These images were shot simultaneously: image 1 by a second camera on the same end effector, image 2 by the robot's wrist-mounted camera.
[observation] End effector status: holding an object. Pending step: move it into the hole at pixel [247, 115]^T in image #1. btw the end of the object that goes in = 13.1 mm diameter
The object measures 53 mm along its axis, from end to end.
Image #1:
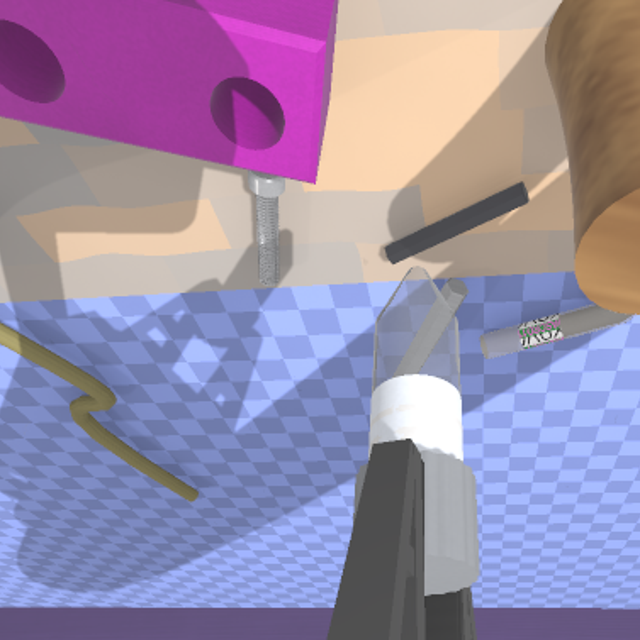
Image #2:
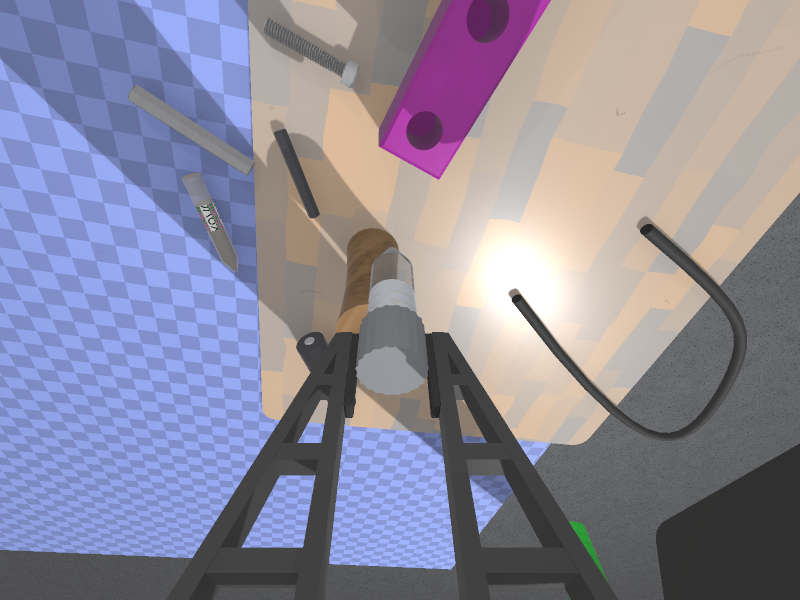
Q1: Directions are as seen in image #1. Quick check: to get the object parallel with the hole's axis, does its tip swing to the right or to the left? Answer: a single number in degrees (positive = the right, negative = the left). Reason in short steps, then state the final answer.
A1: Tip at x=417, y=273
30 mm back along its center line: x=416, y=426
If it were straight, that would be at x=410, y=424
The difference has a component of 6.2 px to the right
At about 6.87 px/mm, that's 6.2 / 6.87 = 0.9 mm
Its rear end leans asin(0.9 / 30) = 2° that way, so its tip points to the left
Final answer: 2

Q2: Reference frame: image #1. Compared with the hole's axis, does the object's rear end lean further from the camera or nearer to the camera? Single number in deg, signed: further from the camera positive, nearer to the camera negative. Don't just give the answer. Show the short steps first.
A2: Tip at x=417, y=273
30 mm back along its center line: x=416, y=426
If it were straight, that would be at x=410, y=424
The difference has a component of 1.4 px further from the camera
At about 4.13 px/mm, that's 1.4 / 4.13 = 0.3 mm
Its rear end leans asin(0.3 / 30) = 1° that way, so its tip points nearer to the camera
Final answer: 1
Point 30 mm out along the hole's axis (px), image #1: x=218, y=223
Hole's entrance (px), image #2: x=424, y=131
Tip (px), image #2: x=392, y=251
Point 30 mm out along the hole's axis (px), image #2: x=434, y=153
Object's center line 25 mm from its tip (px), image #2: x=392, y=296
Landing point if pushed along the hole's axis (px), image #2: x=389, y=208
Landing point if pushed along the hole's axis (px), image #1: x=423, y=139
